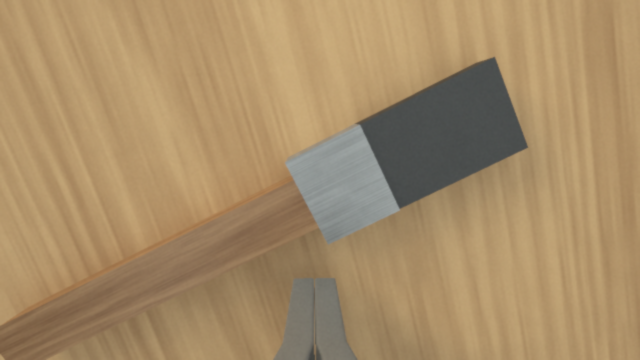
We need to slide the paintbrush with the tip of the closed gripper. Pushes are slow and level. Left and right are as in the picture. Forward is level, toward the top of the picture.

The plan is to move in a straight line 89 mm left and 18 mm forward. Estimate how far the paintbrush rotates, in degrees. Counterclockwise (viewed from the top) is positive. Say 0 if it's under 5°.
-19

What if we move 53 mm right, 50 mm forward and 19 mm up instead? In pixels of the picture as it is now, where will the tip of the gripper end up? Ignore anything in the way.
[505, 172]
